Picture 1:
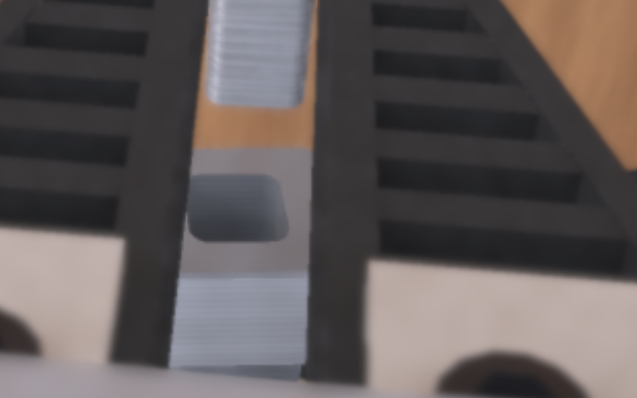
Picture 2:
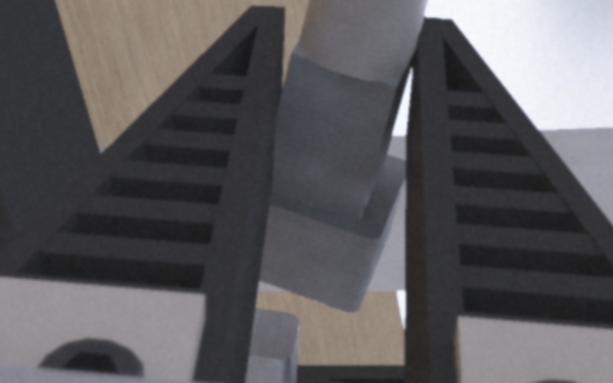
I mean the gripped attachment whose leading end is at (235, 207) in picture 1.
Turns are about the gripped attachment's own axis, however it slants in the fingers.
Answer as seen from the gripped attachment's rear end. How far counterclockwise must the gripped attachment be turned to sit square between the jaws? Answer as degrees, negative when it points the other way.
12
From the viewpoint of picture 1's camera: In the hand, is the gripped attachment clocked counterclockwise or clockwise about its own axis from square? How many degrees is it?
Counterclockwise, 12 deg
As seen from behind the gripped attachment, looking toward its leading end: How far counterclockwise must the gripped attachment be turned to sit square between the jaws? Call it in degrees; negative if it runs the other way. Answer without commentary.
12
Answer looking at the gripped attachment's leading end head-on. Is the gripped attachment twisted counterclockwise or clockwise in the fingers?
Counterclockwise
